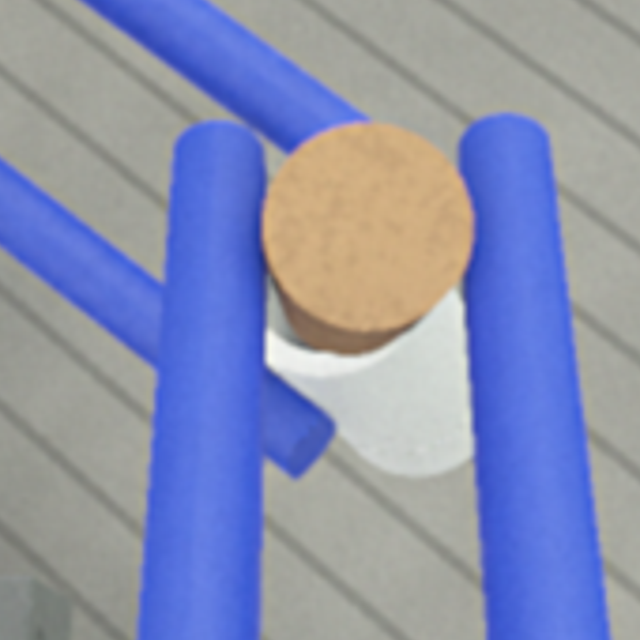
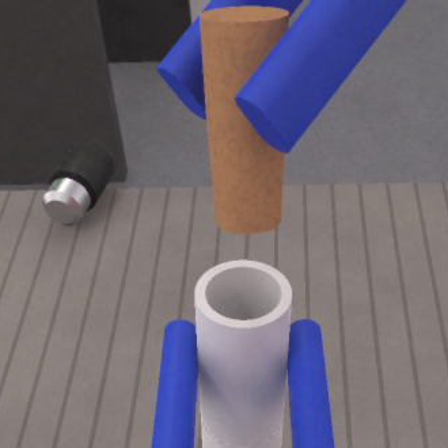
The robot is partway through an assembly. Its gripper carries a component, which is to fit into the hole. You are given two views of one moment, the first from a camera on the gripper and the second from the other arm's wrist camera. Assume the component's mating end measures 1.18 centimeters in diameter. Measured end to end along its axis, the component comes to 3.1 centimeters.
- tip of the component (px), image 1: (348, 287)
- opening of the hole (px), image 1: (328, 275)
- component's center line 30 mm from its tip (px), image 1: (367, 228)
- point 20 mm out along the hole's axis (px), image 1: (270, 201)
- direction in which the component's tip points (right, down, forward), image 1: [-0.02, 0.18, 0.98]
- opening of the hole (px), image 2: (243, 292)
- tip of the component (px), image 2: (248, 220)
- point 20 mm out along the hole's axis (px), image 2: (244, 194)
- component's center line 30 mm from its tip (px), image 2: (244, 22)
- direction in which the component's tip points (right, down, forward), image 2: [0.03, 0.86, 0.51]
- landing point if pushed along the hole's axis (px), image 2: (247, 270)
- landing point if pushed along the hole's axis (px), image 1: (375, 322)

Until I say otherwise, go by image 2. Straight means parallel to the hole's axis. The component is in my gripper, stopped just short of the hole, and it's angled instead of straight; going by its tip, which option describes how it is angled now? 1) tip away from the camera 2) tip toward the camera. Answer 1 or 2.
2

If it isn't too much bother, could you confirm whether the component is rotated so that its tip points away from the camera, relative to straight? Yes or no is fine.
No

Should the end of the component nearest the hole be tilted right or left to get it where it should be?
left

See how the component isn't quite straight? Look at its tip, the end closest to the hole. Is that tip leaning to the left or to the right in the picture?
Right

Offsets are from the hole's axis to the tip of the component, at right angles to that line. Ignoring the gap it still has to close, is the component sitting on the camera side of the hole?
No

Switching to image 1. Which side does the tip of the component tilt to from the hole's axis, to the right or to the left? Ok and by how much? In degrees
left, 13°

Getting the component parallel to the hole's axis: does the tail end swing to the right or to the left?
left
